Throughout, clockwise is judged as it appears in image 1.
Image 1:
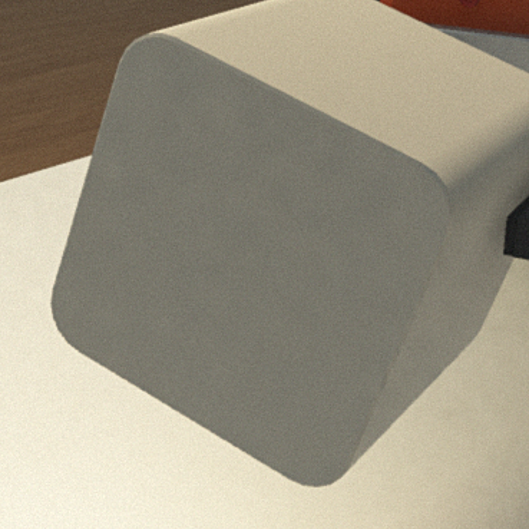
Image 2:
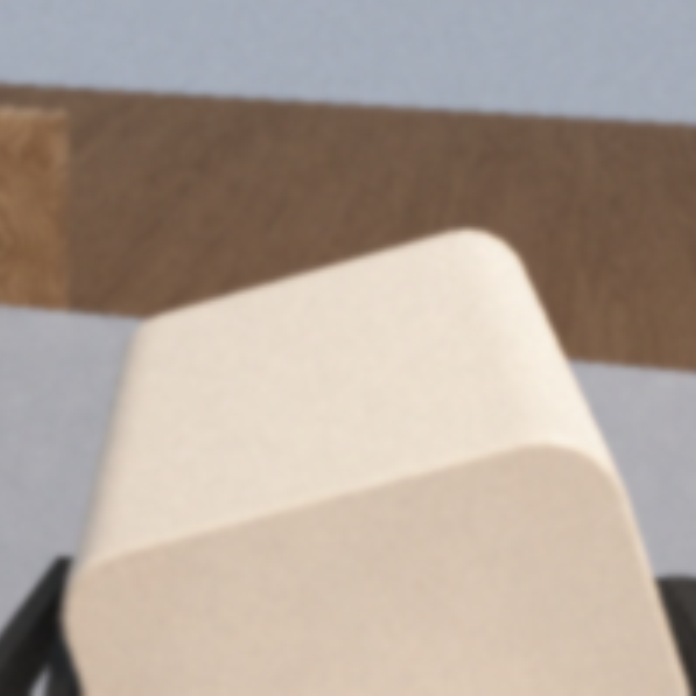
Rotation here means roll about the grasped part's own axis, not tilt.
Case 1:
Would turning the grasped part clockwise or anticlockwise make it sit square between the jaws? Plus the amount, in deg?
Anticlockwise, 18°

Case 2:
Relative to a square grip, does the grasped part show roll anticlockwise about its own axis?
No
